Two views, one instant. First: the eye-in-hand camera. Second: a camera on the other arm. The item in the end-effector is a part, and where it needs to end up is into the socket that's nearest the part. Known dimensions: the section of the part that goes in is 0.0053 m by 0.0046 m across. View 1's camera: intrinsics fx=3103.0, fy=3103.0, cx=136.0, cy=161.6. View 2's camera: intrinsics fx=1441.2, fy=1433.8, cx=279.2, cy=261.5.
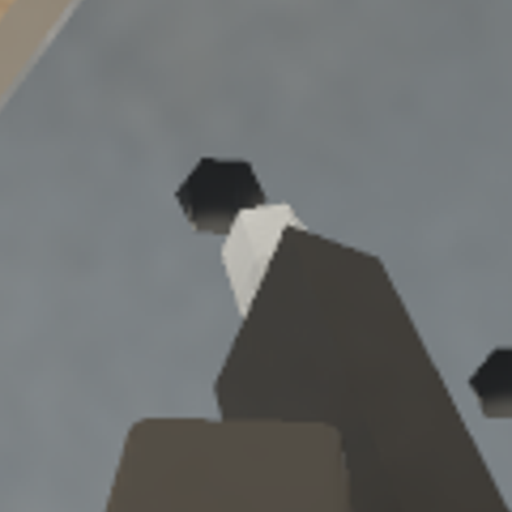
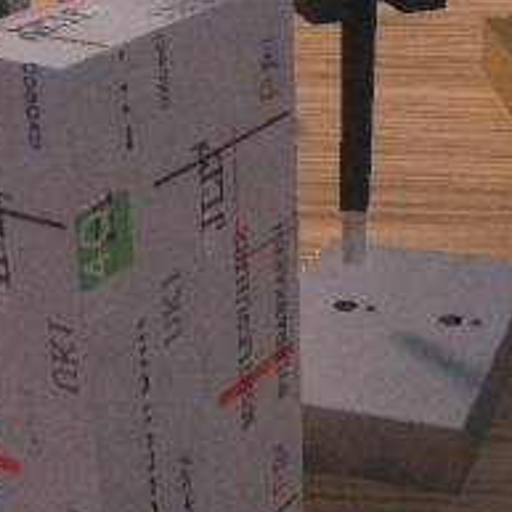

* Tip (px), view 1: (267, 243)
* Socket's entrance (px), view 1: (221, 196)
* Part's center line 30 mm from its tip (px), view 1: (346, 458)
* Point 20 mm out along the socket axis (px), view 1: (243, 345)
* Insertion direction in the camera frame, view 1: [-0.03, -0.38, 0.92]
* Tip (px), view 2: (353, 261)
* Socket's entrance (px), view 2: (345, 305)
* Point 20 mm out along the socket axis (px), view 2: (345, 216)
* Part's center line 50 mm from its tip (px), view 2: (359, 16)
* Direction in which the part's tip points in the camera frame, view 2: [-0.01, 0.94, 0.34]
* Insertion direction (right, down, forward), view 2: [0.02, 0.91, 0.42]
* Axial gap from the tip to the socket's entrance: 9.2 mm
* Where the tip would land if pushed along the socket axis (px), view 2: (353, 302)
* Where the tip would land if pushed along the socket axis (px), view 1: (255, 179)

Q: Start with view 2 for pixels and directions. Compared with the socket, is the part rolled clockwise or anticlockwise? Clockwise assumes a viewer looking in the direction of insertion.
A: Anticlockwise

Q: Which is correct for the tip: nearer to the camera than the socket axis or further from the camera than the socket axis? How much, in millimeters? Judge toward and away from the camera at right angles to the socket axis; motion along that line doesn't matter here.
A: Further, 1.7 mm

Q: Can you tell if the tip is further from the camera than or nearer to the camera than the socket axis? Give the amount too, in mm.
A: Further, 1.7 mm

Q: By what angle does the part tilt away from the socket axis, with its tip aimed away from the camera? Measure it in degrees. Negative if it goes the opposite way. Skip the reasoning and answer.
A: -5
